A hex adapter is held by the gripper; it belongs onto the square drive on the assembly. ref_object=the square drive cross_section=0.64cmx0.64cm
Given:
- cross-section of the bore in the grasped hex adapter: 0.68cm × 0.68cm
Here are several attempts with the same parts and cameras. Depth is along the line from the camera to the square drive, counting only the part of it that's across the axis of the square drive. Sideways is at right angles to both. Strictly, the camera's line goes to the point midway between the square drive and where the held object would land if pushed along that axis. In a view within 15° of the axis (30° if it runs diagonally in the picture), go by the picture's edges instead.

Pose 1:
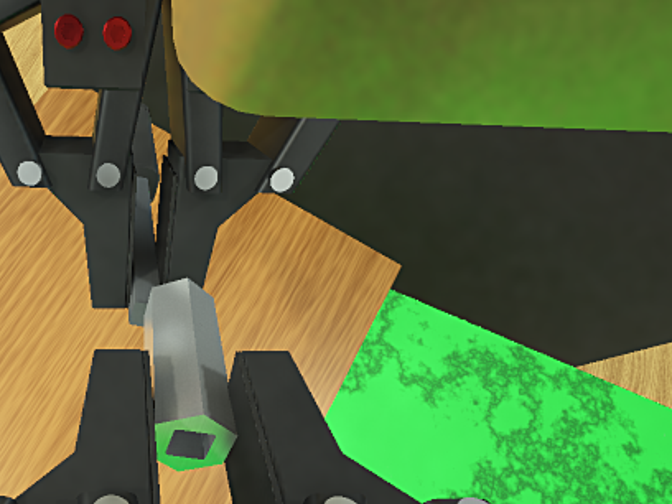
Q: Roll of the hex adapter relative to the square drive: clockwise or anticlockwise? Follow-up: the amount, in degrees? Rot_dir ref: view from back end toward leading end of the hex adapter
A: 3 deg anticlockwise
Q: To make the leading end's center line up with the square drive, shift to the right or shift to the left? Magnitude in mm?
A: 7 mm left
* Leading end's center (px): (178, 306)
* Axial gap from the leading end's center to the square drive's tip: 2 mm

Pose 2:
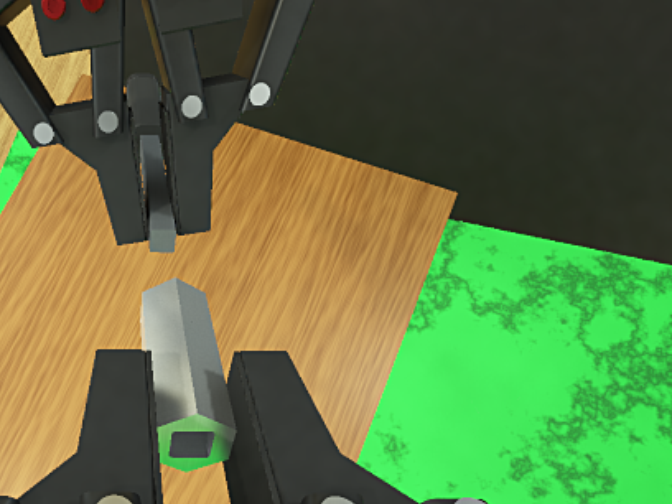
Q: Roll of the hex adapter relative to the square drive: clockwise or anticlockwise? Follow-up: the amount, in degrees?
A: 0 deg
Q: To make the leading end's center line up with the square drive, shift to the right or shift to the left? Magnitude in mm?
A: 0 mm
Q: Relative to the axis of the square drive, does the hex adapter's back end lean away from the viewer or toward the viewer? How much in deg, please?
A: 0 deg
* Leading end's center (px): (171, 306)
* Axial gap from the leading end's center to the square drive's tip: 27 mm

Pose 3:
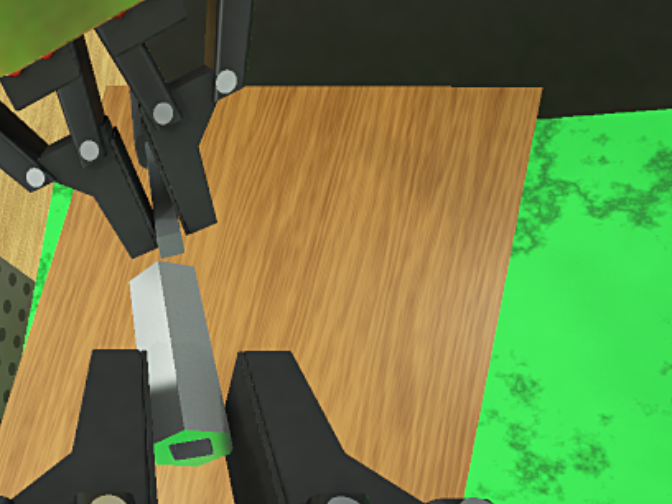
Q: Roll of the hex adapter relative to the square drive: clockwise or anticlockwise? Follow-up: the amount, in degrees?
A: 0 deg
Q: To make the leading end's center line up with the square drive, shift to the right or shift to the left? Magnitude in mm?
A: 3 mm right
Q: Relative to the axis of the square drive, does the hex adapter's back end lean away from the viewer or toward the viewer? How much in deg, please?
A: 13 deg away
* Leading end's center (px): (164, 285)
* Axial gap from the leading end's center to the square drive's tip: 29 mm

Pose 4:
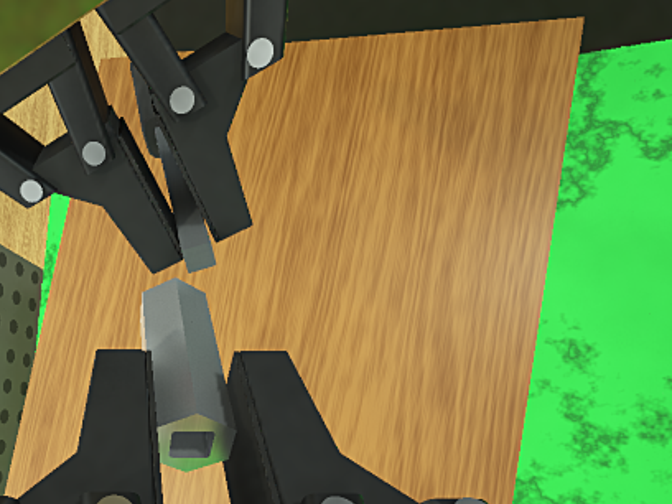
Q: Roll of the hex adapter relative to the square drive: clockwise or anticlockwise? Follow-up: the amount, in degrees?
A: 21 deg clockwise
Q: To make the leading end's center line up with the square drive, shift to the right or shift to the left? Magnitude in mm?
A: 8 mm right
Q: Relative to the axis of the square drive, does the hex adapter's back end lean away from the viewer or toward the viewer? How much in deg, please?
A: 3 deg toward
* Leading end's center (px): (171, 306)
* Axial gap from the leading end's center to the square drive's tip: 8 mm

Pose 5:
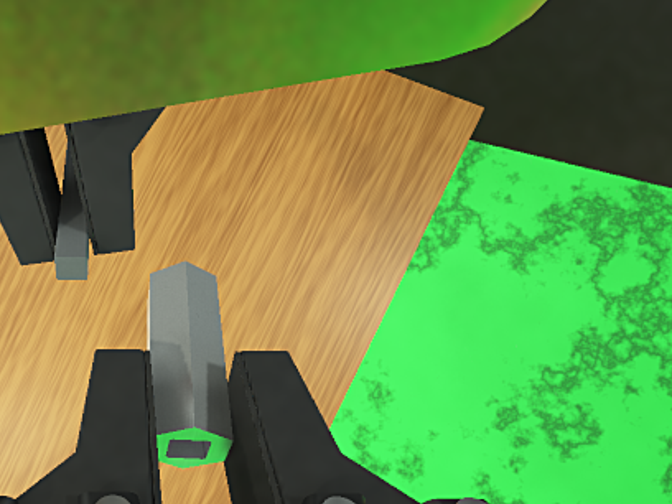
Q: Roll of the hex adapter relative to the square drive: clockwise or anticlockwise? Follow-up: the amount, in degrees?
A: 0 deg
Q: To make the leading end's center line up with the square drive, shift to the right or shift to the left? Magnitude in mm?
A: 22 mm left
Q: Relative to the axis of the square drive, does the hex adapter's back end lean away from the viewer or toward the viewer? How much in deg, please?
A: 0 deg
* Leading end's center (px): (180, 287)
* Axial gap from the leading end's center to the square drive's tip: 1 mm

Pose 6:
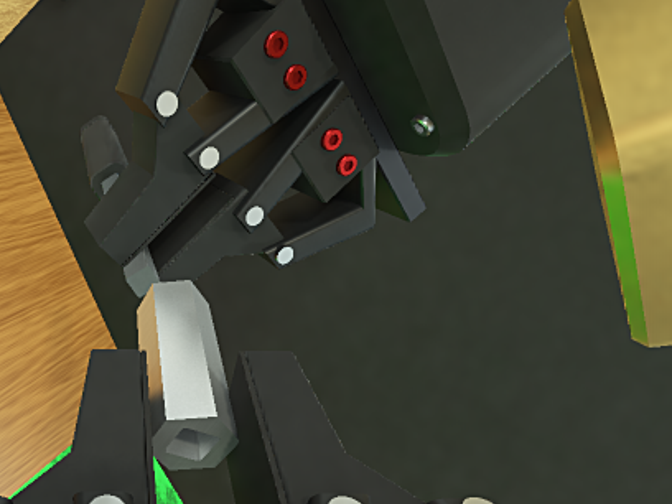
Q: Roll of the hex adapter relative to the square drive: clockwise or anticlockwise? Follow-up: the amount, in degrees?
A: 34 deg anticlockwise
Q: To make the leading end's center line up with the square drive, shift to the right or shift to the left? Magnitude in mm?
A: 4 mm left
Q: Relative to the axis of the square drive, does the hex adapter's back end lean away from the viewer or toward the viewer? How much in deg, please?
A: 3 deg away
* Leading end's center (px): (172, 306)
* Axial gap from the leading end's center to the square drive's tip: 14 mm

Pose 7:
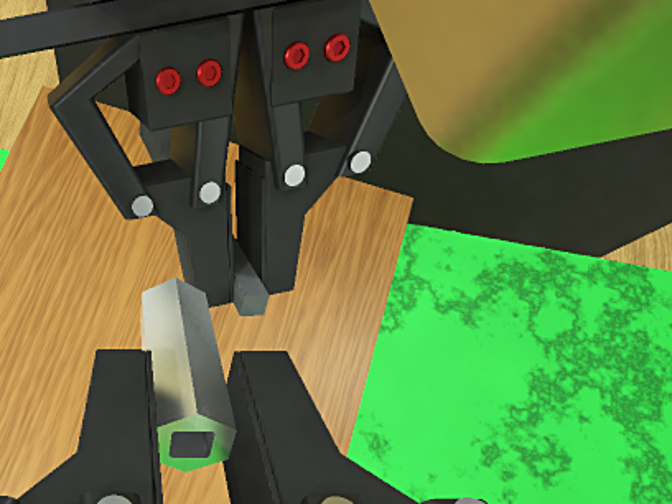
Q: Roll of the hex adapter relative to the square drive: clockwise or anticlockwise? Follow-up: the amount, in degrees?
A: 1 deg anticlockwise
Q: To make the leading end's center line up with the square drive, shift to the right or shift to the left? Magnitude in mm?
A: 17 mm right
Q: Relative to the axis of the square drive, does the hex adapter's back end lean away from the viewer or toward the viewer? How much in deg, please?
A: 4 deg toward
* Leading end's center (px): (171, 306)
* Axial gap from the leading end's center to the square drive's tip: 11 mm

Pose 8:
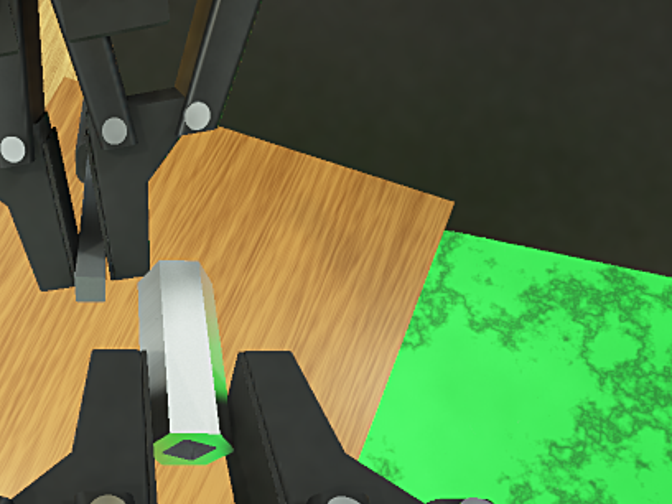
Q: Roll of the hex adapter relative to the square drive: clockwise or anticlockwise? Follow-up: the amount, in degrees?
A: 30 deg clockwise
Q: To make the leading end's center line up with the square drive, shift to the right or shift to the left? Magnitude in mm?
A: 18 mm left
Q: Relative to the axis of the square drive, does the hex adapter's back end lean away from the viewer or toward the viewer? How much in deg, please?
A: 14 deg away
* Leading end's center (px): (174, 282)
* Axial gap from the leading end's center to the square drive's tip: 2 mm
